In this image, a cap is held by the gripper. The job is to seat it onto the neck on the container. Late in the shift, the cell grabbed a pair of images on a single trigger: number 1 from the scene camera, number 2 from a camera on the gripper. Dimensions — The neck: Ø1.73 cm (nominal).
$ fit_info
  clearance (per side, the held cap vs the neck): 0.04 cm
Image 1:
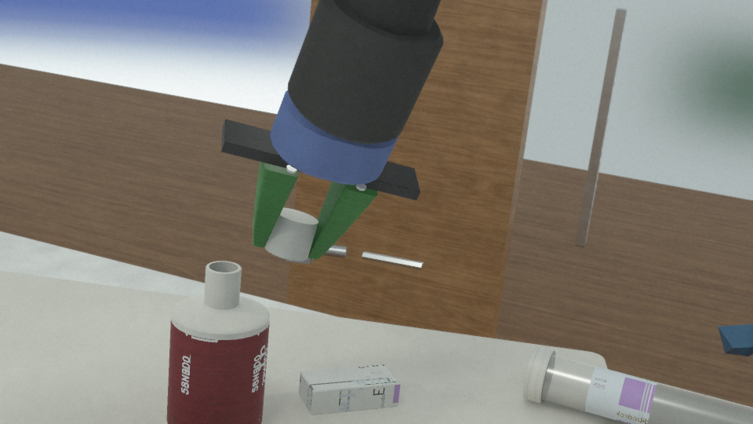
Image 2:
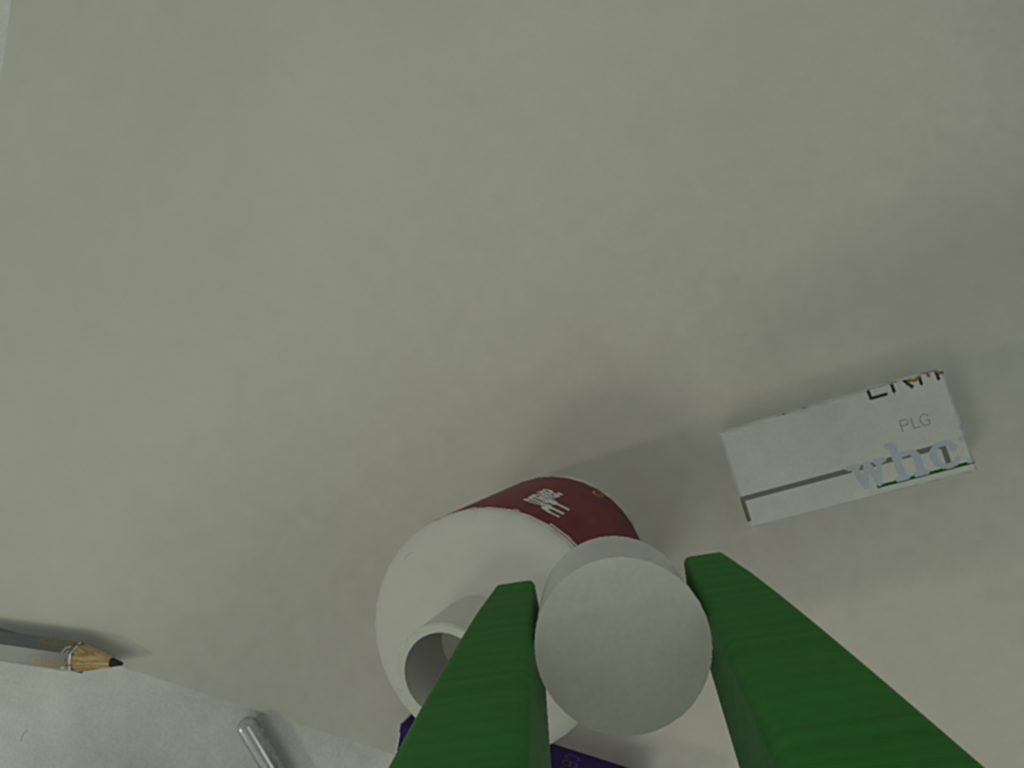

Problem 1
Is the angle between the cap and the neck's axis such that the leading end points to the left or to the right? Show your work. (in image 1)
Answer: Leading end at [285, 252]
10 mm back along its center line: [291, 234]
If it were straight, that would be at [287, 233]
The difference has a component of 4.0 px to the right
At about 1.99 px/mm, that's 4.0 / 1.99 = 2.0 mm
Its rear end leans asin(2.0 / 10) = 12° that way, so its leading end points to the left
Answer: left
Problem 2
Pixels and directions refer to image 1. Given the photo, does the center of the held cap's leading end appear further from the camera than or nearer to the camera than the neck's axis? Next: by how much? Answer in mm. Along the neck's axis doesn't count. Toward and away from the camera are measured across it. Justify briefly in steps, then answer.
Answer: Image 1: leading end at [285, 252], neck at [223, 267]
Image 2: leading end at [614, 610], neck at [443, 674]
Let g be the gap along the axis, d the offset away from image 1's camera, and s the offset to the right in image 1
s ≈ 30.2 mm
In image 1 it looks 8.9 mm out along the axis: 0.93 g + 0.36 d - 0.01 s = 8.9
In image 2 it looks -25.2 mm out along the axis: 0.47 g - 0.6 d - 0.64 s = -25.2
Solving: g = 4.7 mm, d = 13.5 mm
Answer: 13.5 mm further
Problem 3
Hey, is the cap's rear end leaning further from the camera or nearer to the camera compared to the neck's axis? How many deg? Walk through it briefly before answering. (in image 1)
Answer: Leading end at [285, 252]
10 mm back along its center line: [291, 234]
If it were straight, that would be at [287, 233]
The difference has a component of 0.3 px further from the camera
At about 0.64 px/mm, that's 0.3 / 0.64 = 0.5 mm
Its rear end leans asin(0.5 / 10) = 3° that way, so its leading end points nearer to the camera
Answer: 3 degrees further
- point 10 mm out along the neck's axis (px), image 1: [224, 247]
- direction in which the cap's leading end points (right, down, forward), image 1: [-0.30, 0.93, 0.22]
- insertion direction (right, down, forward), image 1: [-0.10, 0.95, 0.29]
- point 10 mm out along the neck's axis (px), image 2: [420, 696]
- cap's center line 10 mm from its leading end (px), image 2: [618, 626]
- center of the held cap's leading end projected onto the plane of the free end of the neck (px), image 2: [619, 602]
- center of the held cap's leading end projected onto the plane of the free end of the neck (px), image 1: [285, 261]
